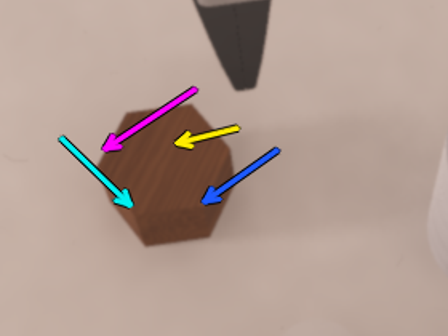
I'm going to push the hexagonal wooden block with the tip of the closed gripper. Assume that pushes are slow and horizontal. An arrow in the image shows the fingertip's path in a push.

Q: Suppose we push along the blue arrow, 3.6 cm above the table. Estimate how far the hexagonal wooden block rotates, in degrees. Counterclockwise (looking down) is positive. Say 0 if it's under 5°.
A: -25

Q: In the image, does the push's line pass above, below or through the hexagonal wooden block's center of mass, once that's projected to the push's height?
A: Below it

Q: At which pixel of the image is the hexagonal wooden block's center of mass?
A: (168, 175)

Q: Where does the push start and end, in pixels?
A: From (276, 150) to (205, 201)
